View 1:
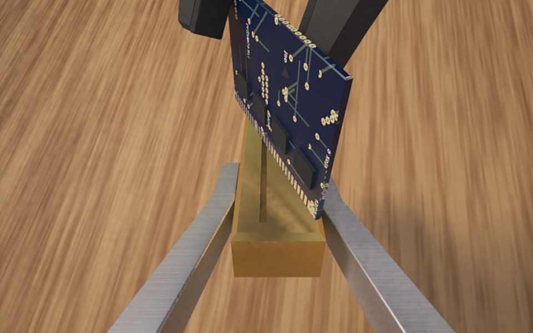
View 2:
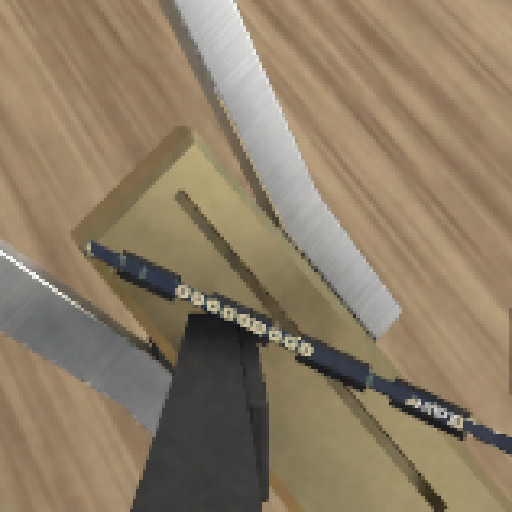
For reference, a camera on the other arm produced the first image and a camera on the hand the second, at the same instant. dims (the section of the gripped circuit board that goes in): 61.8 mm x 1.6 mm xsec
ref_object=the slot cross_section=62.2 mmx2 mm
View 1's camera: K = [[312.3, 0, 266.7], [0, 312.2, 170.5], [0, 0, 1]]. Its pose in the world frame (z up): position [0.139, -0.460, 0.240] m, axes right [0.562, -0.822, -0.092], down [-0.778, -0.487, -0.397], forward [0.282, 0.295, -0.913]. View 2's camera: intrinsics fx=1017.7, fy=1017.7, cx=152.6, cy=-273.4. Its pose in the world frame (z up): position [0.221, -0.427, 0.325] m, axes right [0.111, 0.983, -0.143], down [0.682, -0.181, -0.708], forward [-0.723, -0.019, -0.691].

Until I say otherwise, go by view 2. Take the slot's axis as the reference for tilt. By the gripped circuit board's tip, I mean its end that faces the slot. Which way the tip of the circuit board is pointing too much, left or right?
It points too much to the right.

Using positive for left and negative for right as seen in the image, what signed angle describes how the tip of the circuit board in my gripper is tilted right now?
-7.9°
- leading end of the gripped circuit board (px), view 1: [270, 148]
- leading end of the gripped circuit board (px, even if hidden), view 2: [286, 341]
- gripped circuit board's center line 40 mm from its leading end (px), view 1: [272, 27]
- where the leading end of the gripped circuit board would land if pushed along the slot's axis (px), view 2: [271, 328]
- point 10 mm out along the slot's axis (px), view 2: [325, 362]
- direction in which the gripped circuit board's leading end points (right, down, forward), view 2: [0.00, 0.48, 0.88]
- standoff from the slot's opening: 9.2 mm

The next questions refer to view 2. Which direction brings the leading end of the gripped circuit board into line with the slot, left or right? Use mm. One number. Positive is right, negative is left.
5.7

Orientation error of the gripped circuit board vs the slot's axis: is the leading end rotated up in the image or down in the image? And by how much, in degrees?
down, 8.6 degrees

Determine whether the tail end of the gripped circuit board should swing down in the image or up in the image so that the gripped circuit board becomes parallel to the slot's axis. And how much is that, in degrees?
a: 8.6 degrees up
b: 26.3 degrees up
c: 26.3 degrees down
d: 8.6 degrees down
d
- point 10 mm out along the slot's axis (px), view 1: [263, 137]
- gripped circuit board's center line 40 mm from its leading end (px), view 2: [325, 359]

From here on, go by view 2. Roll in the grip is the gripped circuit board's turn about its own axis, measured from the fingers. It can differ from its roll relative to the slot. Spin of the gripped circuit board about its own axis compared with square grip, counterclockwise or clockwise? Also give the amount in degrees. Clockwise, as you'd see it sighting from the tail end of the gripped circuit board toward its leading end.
clockwise, 22.5 degrees
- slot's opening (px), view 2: [306, 347]

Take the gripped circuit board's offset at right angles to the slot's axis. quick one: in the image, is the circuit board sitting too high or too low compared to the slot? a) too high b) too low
a

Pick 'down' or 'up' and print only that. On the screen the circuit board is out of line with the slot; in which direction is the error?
up
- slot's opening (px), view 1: [263, 160]
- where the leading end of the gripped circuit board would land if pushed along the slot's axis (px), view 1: [270, 170]

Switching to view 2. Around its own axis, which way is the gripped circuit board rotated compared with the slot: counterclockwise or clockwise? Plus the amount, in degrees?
counterclockwise, 24.6 degrees

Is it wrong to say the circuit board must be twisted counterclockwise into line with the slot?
Yes
